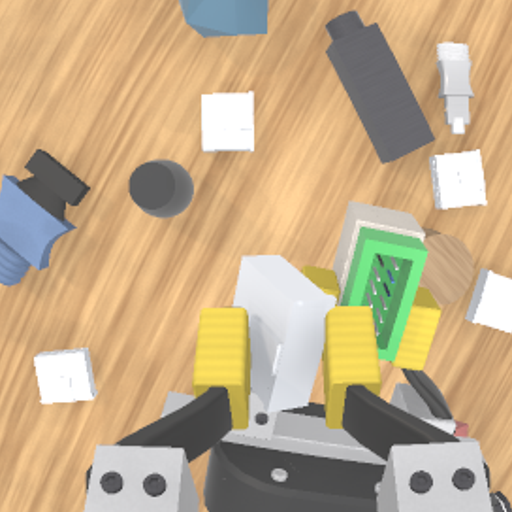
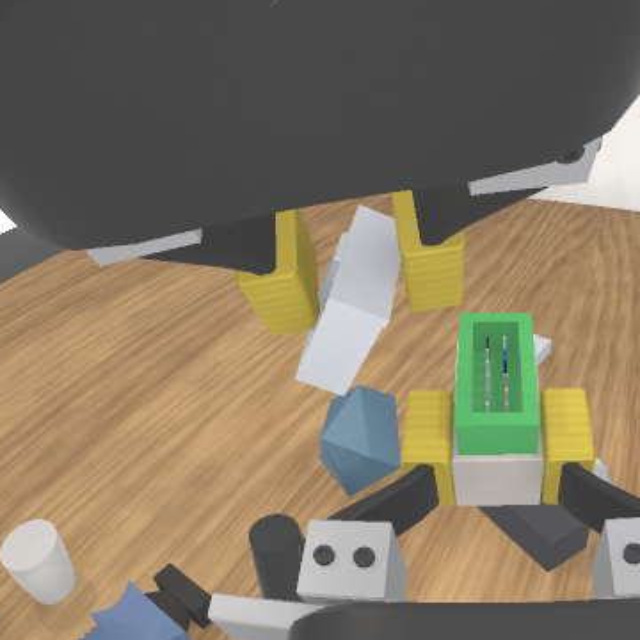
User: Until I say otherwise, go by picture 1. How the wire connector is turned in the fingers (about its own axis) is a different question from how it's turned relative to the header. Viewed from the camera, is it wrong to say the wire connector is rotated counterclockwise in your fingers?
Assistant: Yes
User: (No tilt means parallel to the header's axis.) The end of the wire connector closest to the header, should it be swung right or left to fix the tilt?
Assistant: It should be swung right.
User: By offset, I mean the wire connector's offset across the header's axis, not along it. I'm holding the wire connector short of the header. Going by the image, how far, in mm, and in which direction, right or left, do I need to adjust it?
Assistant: 35.1 mm, right
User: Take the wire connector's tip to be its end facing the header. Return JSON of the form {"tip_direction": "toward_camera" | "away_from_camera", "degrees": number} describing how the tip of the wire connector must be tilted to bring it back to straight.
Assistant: {"tip_direction": "away_from_camera", "degrees": 12}
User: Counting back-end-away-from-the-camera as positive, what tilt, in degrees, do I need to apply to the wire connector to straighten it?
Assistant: -12 degrees
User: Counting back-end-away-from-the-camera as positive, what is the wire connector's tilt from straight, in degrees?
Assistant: 12 degrees
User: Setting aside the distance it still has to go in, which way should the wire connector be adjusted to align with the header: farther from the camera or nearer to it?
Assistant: Farther
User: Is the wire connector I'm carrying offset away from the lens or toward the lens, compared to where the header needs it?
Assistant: It's offset toward the lens.
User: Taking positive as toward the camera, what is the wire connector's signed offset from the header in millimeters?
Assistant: +9.9 mm
